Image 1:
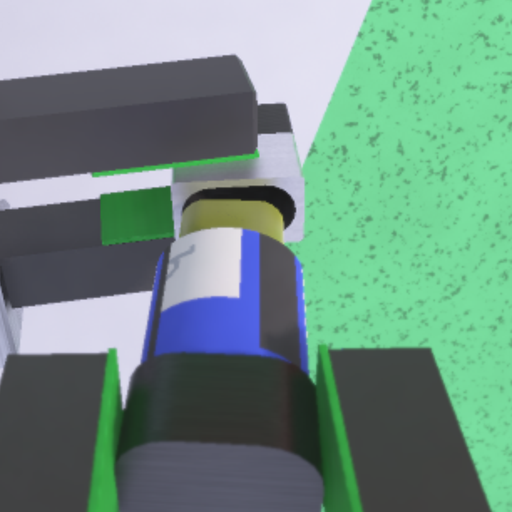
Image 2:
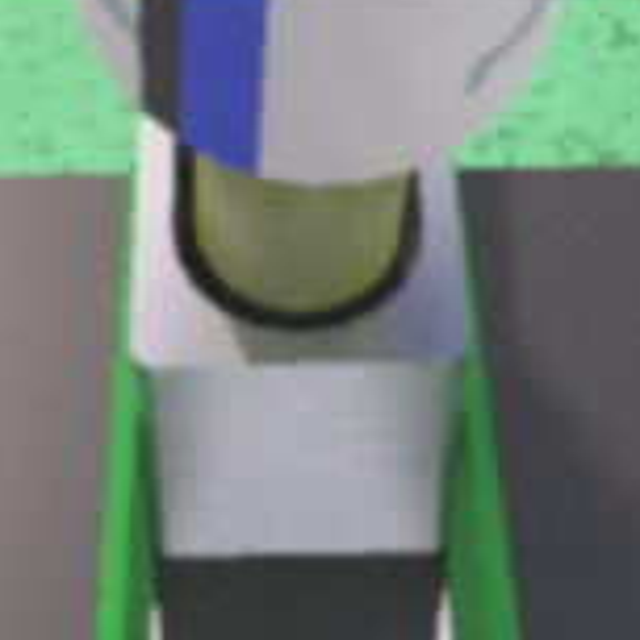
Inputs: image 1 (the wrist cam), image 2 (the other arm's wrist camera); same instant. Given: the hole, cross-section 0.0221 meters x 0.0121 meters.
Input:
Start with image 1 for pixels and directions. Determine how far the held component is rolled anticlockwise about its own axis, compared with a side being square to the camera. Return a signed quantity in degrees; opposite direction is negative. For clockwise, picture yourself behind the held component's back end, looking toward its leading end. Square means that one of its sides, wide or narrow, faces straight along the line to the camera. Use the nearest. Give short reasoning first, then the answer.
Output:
Across its leading end, its midline runs from x=184, y=217 to x=279, y=220
Square to the camera, that would run from x=184, y=216 to x=279, y=221
So it's rolled about 2° anticlockwise
Answer: 2
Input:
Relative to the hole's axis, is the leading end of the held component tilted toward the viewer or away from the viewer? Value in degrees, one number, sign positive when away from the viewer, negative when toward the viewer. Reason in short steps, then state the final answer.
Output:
If it were straight, the held component would be seen about 36° from end-on
It's seen about 38° from end-on
Its back end leans 38 - 36 = 2° away from the viewer, so its leading end points toward the viewer
Answer: -2
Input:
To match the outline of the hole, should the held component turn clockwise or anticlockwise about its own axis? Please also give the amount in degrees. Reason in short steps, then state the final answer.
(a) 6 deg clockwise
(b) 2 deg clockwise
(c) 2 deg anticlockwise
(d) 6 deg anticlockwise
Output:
Across its leading end, its midline runs from x=184, y=217 to x=279, y=220
Matched to the hole, that would run from x=184, y=218 to x=279, y=218
So it's rolled about 2° clockwise
Answer: c
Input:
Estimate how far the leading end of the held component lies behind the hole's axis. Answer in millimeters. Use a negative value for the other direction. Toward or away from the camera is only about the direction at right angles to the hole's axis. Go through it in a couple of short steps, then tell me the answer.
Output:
Image 1: leading end at x=232, y=218, hole at x=238, y=212
Image 2: leading end at x=298, y=138, hole at x=294, y=138
Let g be the gap along the axis, d the offset away from image 1's camera, and s the offset to the right in image 1
s ≈ -1.3 mm
In image 1 it looks 1.0 mm out along the axis: 0.58 g + 0.82 d + 0.01 s = 1.0
In image 2 it looks 0.2 mm across the axis (right is positive): 1.0 d - 0.06 s = 0.2
Solving: g = 1.6 mm, d = 0.1 mm
Answer: 0.1
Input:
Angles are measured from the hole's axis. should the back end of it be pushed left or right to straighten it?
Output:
right
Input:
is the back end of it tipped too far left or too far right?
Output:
left
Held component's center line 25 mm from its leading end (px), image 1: x=227, y=312
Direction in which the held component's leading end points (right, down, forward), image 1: [0.09, -0.56, 0.82]
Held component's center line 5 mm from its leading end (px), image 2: x=302, y=77
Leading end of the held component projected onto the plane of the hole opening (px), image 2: x=297, y=159
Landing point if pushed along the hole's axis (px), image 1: x=231, y=213
